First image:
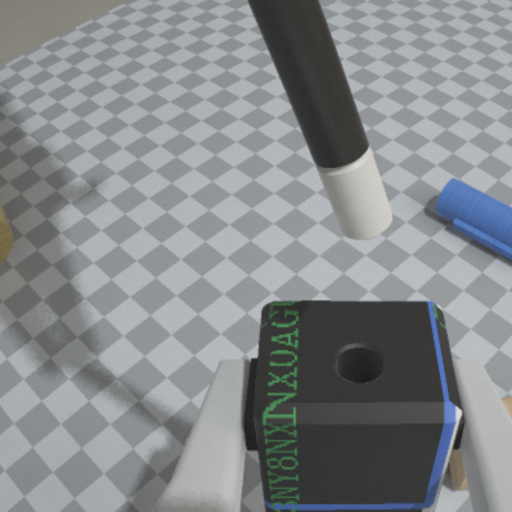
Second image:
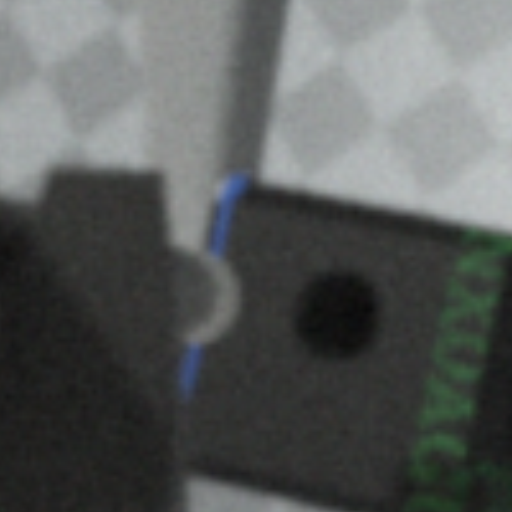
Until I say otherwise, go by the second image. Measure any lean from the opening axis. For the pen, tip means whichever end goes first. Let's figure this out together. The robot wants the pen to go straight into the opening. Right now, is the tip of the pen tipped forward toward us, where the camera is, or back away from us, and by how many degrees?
Back away from us, 19 degrees.
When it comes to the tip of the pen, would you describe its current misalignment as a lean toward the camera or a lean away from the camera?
Away
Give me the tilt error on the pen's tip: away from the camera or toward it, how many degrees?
Away from the camera, 19°
